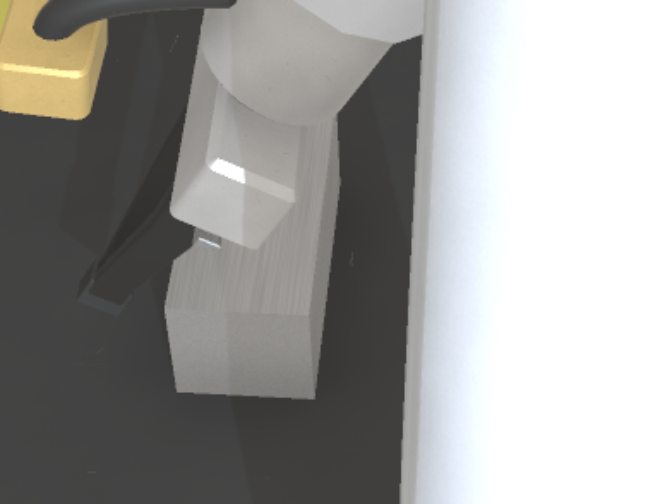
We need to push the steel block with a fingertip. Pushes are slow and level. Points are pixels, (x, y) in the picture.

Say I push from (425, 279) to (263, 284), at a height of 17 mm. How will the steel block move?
It slides, and turns clockwise by about 20° (seen from above).

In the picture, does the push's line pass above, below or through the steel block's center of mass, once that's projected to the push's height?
Below it

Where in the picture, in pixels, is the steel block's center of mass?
(258, 241)

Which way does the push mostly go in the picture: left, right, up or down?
left
